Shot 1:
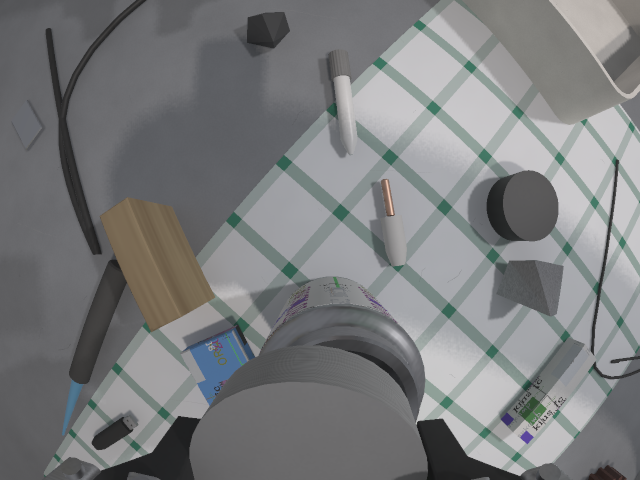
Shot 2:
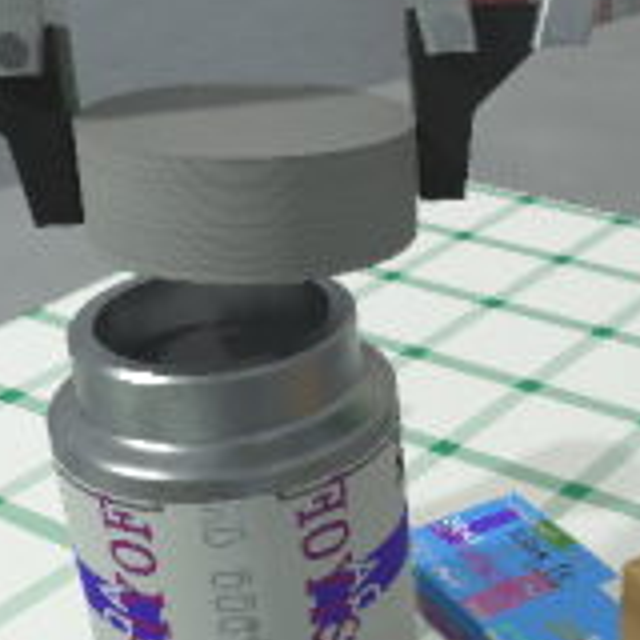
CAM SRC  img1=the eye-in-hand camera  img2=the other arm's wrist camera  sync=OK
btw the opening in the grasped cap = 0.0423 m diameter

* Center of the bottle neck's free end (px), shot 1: (342, 411)
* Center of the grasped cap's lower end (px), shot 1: (312, 434)
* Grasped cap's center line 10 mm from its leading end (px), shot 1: (308, 462)
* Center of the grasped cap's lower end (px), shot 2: (255, 232)
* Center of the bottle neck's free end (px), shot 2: (213, 312)
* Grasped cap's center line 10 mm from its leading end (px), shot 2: (251, 162)
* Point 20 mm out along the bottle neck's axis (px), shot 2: (193, 180)
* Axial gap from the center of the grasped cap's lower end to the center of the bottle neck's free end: 1.18 cm
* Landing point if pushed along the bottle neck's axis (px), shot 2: (265, 309)
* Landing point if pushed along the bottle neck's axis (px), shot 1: (313, 411)
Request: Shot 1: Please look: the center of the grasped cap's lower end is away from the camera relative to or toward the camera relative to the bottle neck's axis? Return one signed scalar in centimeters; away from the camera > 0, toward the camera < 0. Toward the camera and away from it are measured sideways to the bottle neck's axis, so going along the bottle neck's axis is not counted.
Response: -0.04
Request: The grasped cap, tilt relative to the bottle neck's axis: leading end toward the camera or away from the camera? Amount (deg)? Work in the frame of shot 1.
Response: Toward, 4°
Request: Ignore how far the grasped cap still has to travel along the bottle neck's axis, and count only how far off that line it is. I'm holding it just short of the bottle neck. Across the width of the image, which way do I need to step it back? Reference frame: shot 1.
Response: To the right.
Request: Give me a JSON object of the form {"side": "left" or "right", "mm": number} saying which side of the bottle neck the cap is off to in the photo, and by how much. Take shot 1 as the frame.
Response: {"side": "left", "mm": 7.5}
